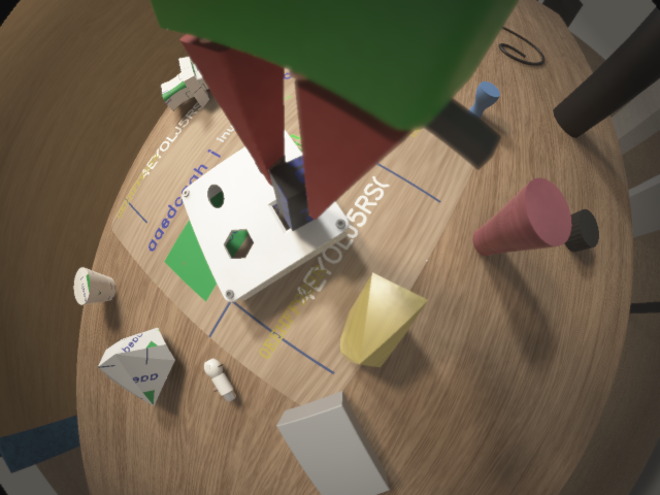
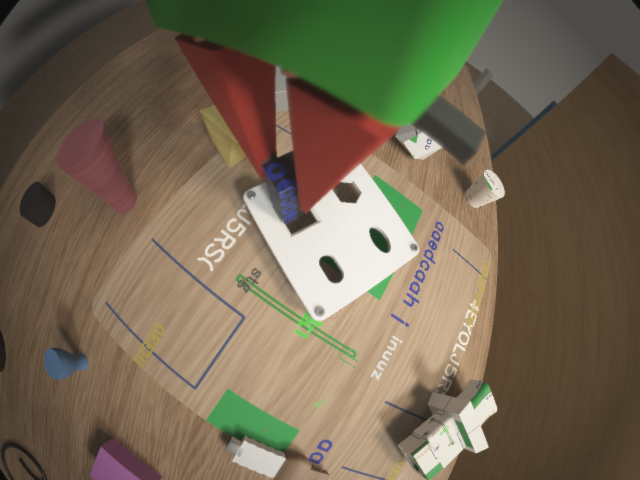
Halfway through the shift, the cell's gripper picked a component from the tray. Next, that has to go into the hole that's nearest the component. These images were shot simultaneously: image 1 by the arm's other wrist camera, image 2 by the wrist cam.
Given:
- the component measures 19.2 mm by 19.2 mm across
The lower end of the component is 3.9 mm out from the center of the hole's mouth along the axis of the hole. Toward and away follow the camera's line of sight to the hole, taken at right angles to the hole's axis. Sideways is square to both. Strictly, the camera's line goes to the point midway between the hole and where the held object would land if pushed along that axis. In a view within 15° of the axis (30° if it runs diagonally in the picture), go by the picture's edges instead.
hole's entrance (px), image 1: [291, 209]
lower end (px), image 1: [298, 212]
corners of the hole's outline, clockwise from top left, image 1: [271, 205], [297, 188], [313, 213], [285, 230]
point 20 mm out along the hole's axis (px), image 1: [284, 197]
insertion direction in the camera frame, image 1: [0.04, 0.17, 0.99]
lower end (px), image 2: [290, 205]
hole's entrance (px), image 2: [297, 213]
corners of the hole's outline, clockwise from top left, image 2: [275, 207], [302, 195], [318, 220], [291, 233]
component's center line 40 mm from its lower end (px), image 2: [287, 173]
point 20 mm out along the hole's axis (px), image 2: [301, 198]
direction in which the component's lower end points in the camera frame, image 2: [-0.10, 0.25, 0.96]
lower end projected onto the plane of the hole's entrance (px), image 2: [289, 208]
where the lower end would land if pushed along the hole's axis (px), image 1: [299, 214]
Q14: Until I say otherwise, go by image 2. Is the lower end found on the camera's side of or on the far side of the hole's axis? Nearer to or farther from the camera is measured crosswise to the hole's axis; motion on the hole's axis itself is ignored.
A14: far side
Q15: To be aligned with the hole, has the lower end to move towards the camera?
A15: yes
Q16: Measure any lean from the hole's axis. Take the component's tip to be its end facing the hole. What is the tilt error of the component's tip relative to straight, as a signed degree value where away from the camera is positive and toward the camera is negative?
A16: +6°
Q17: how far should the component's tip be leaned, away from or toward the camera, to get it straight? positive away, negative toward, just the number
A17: -6°
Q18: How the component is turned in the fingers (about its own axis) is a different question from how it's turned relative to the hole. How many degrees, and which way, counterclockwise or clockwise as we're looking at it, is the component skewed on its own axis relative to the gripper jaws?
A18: 19 degrees clockwise
